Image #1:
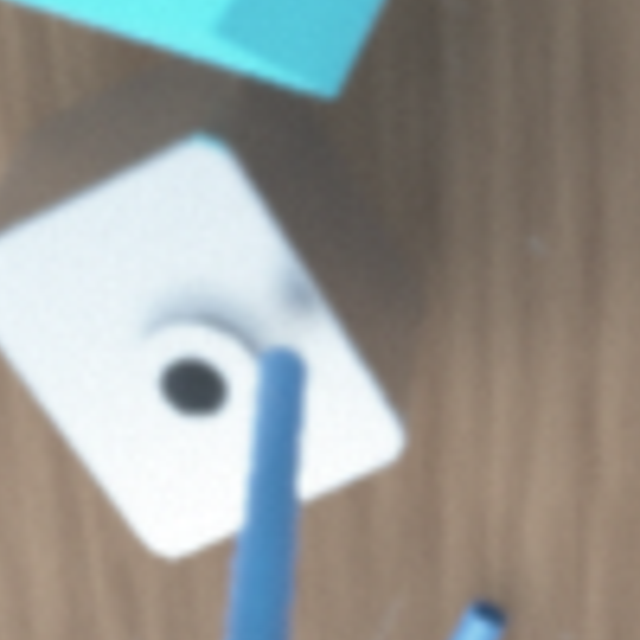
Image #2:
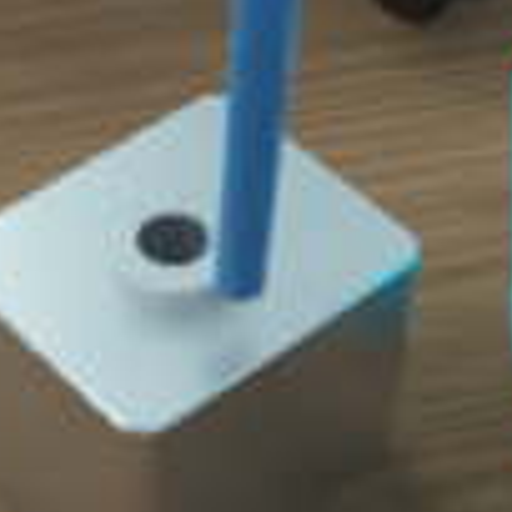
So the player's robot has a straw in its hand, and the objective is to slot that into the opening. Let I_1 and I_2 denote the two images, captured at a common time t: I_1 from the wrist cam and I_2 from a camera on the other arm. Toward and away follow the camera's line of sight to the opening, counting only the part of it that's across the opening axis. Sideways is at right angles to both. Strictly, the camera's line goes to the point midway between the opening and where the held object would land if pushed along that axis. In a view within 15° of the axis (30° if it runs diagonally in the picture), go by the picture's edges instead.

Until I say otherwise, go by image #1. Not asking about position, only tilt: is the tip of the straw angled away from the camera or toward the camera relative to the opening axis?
Away
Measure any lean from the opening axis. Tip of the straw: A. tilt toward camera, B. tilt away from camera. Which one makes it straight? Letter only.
A
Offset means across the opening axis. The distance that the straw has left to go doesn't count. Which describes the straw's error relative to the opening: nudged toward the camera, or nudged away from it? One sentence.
It's nudged toward the camera.
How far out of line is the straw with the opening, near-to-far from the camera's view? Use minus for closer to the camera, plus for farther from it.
-7 mm
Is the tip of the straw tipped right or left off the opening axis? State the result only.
Left
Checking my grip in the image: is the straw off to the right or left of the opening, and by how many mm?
Right, 8 mm
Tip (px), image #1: [283, 369]
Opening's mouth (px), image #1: [194, 388]
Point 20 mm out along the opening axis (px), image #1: [163, 485]
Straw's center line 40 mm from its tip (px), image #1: [263, 580]
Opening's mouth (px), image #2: [173, 239]
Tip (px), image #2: [239, 280]
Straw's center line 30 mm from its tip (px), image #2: [260, 66]
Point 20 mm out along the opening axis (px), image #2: [177, 93]
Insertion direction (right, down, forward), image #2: [0.00, 0.74, 0.67]
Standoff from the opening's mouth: 3 mm
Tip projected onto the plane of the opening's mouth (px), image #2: [238, 303]
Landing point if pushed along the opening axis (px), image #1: [287, 354]
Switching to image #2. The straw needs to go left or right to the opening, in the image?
Left
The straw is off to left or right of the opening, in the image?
Right
